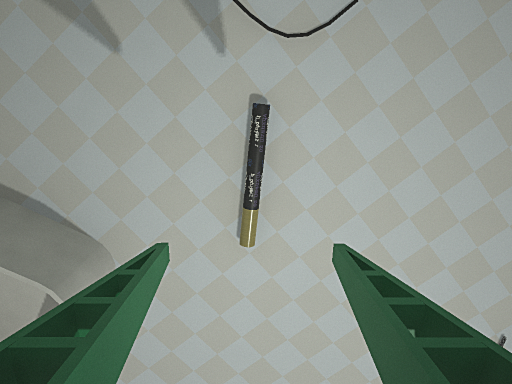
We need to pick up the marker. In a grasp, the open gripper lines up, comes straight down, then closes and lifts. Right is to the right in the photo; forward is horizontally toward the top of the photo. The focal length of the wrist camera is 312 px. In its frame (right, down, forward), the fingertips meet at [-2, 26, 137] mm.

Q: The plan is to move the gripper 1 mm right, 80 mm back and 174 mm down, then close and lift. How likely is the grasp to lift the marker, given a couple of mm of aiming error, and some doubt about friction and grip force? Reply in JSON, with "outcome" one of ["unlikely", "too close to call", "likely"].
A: {"outcome": "likely"}

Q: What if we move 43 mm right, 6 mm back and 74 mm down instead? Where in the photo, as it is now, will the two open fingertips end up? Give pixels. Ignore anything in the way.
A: [262, 207] and [368, 208]

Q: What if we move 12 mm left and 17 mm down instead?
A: [153, 235] and [300, 236]

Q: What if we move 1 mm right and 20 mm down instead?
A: [182, 233] and [325, 233]

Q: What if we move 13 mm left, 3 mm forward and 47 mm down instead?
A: [167, 210] and [291, 211]
